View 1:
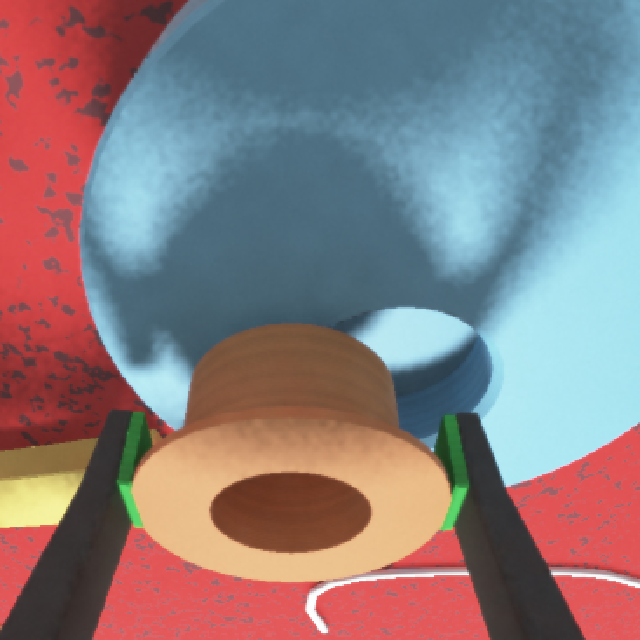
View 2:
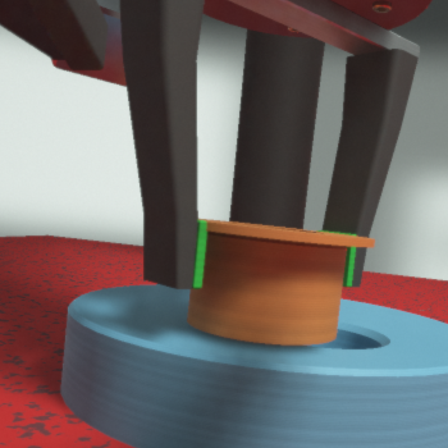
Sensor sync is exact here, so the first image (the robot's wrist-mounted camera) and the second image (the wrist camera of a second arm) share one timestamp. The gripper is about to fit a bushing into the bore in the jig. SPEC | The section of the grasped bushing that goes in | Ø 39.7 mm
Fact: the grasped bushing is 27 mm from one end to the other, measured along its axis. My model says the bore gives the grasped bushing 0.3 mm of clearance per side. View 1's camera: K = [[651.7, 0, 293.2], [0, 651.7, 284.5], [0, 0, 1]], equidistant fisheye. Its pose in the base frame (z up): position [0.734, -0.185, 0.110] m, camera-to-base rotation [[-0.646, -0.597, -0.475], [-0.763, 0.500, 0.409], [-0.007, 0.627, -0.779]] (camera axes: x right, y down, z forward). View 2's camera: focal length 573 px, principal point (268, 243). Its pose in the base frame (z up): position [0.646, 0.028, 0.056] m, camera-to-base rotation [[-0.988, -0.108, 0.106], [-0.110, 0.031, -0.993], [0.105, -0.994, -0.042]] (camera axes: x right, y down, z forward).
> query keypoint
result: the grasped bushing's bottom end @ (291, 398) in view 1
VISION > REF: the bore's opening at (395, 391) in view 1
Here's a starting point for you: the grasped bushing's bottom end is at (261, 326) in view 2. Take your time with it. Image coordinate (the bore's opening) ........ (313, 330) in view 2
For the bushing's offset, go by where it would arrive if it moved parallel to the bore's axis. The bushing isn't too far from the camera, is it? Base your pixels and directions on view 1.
No, it isn't.

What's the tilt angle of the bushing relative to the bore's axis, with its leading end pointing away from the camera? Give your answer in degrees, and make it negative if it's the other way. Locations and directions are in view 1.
0

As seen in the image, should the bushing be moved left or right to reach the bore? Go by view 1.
Right

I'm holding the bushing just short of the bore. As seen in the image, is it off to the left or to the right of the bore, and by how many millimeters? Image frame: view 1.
To the left, 20.3 mm
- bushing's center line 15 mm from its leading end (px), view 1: (291, 461)
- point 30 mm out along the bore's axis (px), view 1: (412, 522)
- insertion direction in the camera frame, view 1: [0.01, -0.63, 0.78]
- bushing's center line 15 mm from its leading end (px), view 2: (268, 270)
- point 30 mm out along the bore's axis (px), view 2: (324, 227)
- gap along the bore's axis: 2.2 mm
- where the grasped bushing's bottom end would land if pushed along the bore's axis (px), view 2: (260, 334)
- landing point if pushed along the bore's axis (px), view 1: (291, 390)

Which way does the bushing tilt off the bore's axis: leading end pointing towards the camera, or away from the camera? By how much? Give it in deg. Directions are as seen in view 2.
0°
